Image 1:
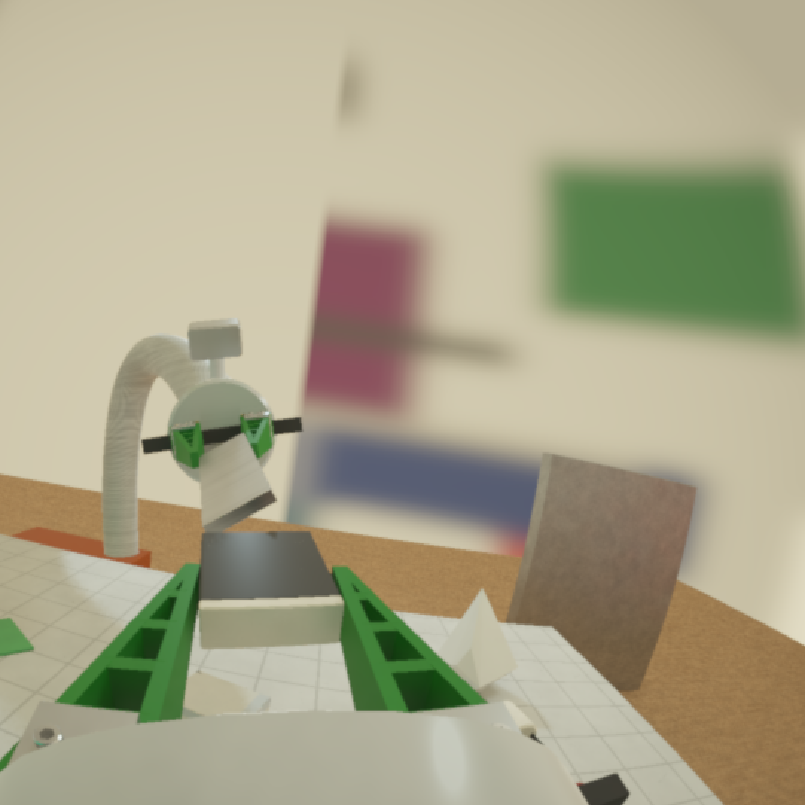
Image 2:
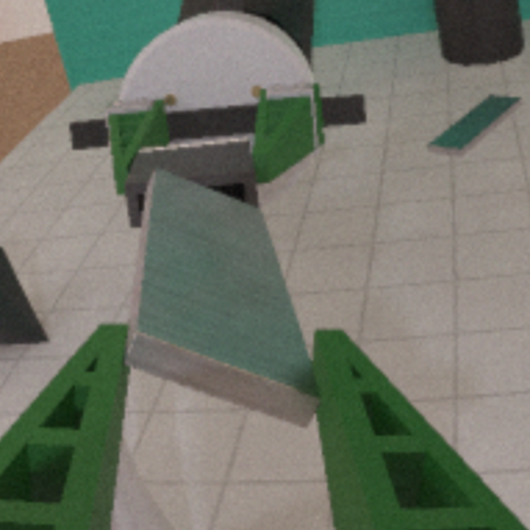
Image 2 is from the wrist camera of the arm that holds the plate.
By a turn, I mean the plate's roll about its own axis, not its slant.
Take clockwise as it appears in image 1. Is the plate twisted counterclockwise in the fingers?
yes
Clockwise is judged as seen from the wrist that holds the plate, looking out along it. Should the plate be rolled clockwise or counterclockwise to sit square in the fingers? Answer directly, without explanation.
counterclockwise
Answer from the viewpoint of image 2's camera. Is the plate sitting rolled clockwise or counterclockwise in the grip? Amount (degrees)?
21 deg clockwise
